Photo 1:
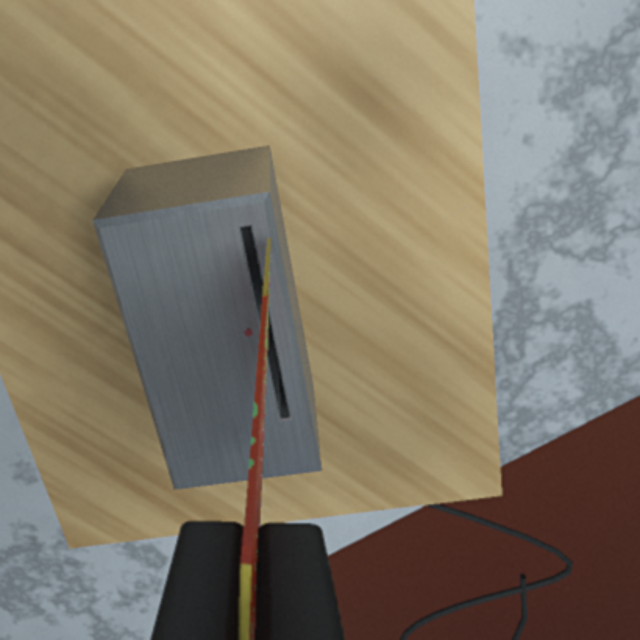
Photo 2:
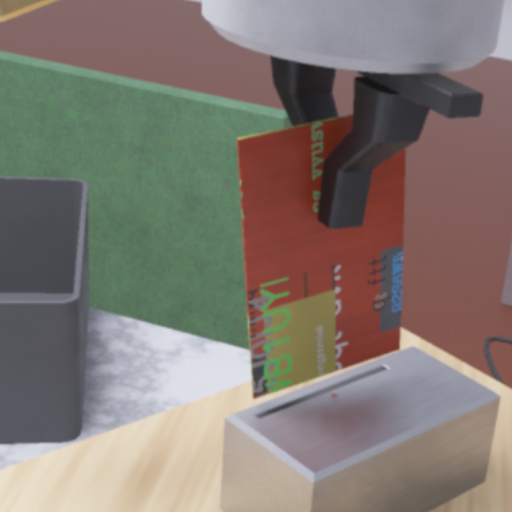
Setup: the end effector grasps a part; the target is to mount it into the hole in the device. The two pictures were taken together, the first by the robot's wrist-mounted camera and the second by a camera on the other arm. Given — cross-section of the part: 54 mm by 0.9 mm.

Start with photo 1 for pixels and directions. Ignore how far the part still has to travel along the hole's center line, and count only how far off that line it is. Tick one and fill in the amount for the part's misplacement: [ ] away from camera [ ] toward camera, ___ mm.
Away from camera, 0.7 mm
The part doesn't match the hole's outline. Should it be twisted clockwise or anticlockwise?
anticlockwise
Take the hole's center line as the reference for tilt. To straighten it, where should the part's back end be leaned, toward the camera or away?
It should be leaned away from the camera.
